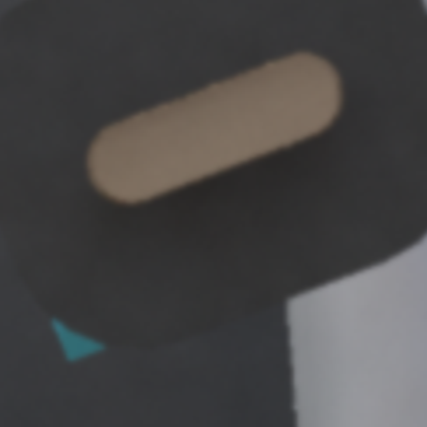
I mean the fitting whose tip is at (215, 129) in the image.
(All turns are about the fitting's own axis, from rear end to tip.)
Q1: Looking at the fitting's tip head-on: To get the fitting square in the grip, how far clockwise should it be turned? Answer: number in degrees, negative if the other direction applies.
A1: 13
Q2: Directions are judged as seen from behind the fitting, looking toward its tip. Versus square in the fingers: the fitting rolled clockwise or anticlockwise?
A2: clockwise
